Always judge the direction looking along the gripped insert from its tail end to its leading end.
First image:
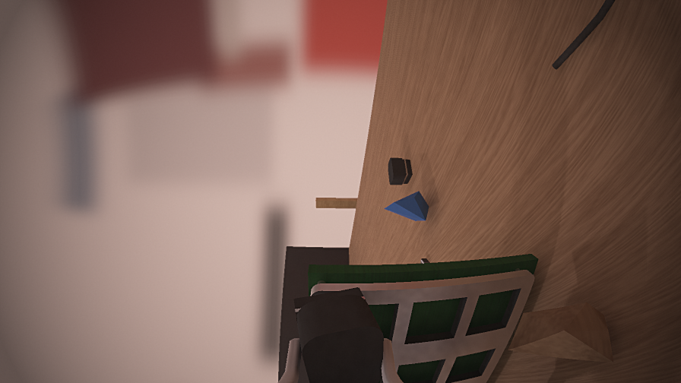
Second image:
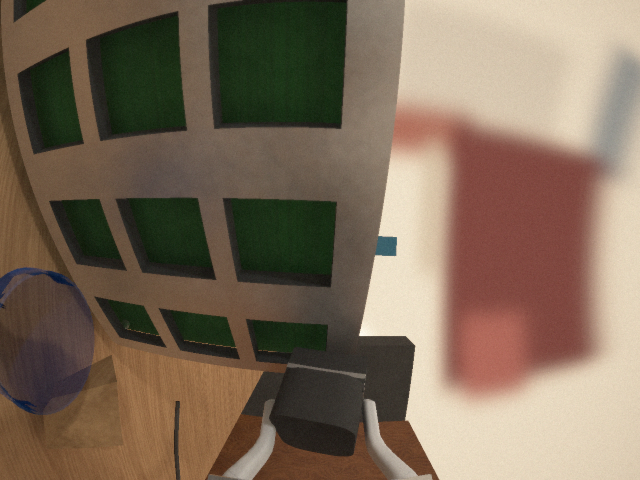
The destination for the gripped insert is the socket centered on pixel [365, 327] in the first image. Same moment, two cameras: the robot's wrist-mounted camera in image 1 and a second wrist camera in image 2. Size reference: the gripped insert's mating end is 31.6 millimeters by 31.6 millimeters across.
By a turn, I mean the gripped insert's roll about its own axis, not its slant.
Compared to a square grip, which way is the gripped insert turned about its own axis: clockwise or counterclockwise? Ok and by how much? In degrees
4° counterclockwise
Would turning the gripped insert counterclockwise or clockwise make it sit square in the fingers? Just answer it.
Clockwise
